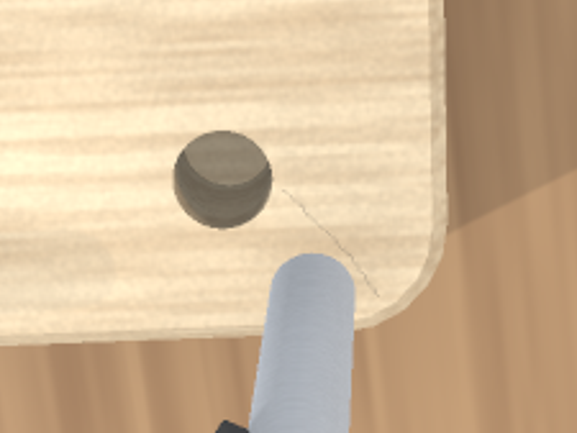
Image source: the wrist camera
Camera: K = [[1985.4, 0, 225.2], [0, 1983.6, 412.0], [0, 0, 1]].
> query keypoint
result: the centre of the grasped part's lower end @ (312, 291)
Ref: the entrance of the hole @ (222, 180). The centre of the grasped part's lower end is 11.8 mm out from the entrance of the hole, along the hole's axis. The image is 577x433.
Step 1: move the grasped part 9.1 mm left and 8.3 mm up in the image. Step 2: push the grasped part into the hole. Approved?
Not yet. Tilt the grasped part's back end 3° right and 5° up in the image, pivoting on its tip. Then make that move, and push it straight in.
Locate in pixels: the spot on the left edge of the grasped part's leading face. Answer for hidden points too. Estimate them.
(274, 290)
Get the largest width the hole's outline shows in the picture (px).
100
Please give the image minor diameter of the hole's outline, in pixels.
98
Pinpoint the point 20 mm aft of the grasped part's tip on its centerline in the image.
(304, 371)
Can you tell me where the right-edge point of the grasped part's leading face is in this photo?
(351, 292)
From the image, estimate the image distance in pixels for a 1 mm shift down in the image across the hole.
9.7
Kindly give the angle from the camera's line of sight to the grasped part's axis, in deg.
20
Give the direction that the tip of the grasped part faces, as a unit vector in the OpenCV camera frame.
[0.08, -0.40, 0.91]
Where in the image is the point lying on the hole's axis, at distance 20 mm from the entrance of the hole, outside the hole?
(215, 227)
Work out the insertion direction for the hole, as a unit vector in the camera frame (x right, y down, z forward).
[0.03, -0.33, 0.94]
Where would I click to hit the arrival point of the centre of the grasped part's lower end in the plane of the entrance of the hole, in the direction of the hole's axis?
(311, 260)
